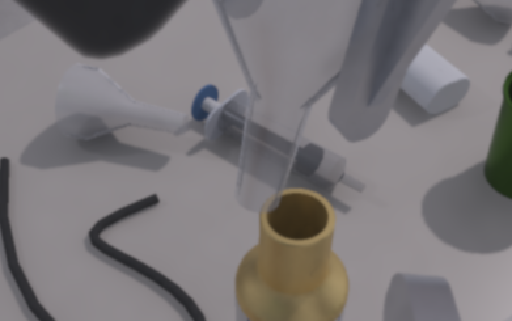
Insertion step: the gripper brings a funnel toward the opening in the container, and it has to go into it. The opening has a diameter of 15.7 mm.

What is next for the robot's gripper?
Swing the funnel's top 9 degrees left and 6 degrees closer to the camera, pivoting on its tip. Shift the funnel 10 mm right and 6 mm farther from the camera. Then slide it straight in.
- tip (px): (257, 196)
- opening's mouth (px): (297, 215)
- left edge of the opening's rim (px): (266, 214)
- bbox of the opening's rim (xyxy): [266, 192, 328, 240]
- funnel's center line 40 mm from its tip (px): (294, 44)
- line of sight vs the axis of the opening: 40 degrees
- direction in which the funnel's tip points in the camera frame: [-0.14, 0.67, 0.73]
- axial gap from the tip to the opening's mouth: 14 mm
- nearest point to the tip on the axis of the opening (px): (300, 178)
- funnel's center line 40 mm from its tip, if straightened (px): (258, 53)
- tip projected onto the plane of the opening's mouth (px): (256, 233)
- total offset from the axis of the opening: 12 mm
